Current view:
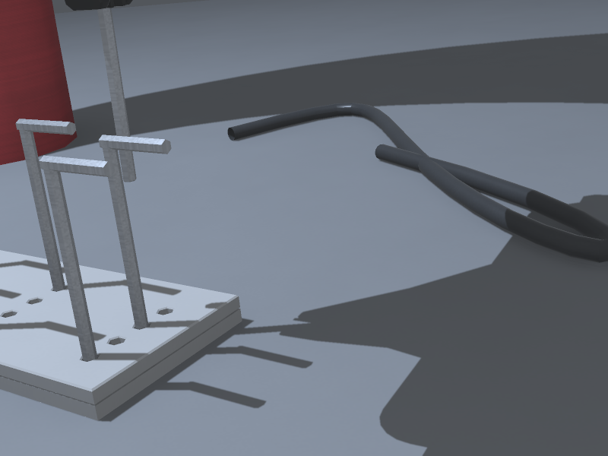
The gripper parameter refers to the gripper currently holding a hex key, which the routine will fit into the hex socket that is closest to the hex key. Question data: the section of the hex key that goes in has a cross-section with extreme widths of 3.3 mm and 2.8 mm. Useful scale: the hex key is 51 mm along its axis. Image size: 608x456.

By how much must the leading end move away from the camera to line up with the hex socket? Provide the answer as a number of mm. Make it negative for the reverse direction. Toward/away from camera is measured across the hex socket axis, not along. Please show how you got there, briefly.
Leading end at [130, 180], hex socket at [165, 310]
Gap along the axis ≈ 33.7 mm
Pushed straight in, it lands at [152, 308]
Its miss has a component of 4.2 px further from the camera
Scale that way ≈ 1.61 px/mm
Offset = 4.2 / 1.61 = 2.6 mm
Answer: -2.6

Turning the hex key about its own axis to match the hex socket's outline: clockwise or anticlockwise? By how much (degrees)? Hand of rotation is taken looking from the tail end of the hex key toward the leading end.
Can't tell exactly from this view: somewhere between 33° clockwise and 0°. I'd look again from closer, or from another side.

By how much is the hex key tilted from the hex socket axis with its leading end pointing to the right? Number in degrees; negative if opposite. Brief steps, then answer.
Leading end at [130, 180]
30 mm back along its center line: [110, 53]
If it were straight, that would be at [108, 54]
The difference has a component of 2.9 px to the right
At about 4.49 px/mm, that's 2.9 / 4.49 = 0.6 mm
Its tail end leans asin(0.6 / 30) = 1° that way, so its leading end points to the left
Answer: -1
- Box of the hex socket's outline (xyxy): [157, 307, 173, 314]
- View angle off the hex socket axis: 66°
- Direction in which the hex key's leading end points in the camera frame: [0.08, 0.95, 0.31]
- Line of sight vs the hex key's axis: 76°
